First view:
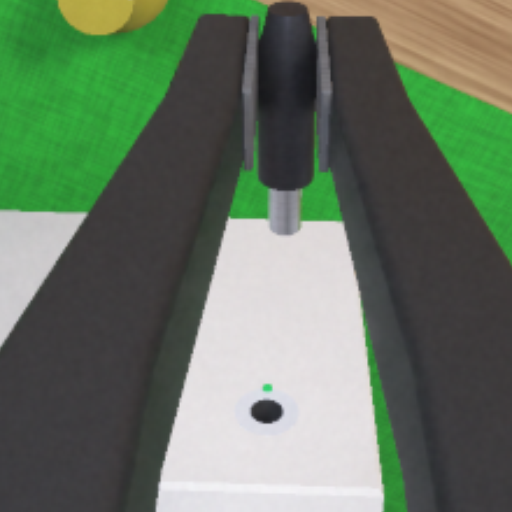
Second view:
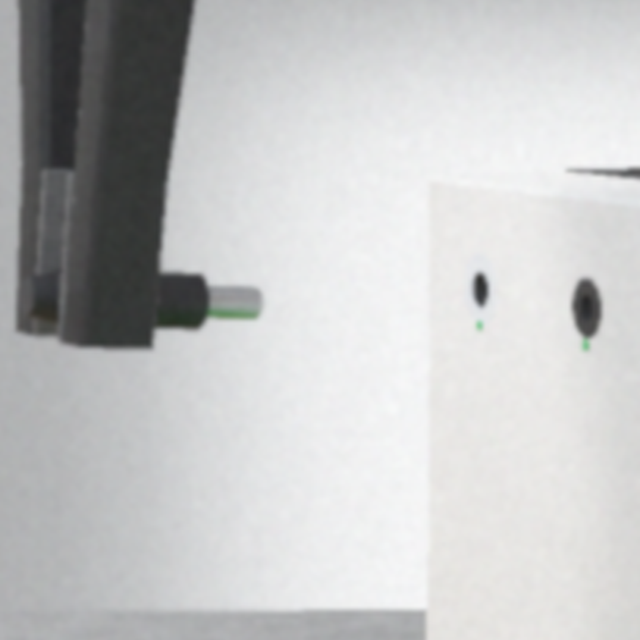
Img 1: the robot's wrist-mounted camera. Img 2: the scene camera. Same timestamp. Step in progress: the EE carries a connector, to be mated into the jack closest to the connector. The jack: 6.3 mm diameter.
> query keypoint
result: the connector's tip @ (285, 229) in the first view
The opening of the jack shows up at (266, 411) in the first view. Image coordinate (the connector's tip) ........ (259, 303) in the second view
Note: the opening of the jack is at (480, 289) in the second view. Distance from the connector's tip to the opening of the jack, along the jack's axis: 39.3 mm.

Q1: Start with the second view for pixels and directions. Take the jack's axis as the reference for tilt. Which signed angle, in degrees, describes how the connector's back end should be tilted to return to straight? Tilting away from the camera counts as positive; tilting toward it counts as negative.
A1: +2°

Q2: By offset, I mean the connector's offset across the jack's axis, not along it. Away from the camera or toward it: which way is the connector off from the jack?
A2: away

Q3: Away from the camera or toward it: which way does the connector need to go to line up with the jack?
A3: toward

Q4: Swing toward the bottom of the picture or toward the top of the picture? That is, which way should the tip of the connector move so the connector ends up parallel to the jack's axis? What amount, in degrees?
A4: up, 4°

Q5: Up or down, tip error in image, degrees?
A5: Down 4°
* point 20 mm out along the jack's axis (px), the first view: (269, 324)
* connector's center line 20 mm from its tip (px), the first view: (286, 127)
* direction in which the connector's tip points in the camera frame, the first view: [-0.01, 0.89, 0.46]
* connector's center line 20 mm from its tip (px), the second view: (146, 300)
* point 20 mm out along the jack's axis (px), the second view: (372, 294)
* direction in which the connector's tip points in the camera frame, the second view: [0.88, 0.05, 0.47]
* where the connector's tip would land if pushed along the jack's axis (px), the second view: (474, 294)
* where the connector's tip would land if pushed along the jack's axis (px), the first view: (278, 408)
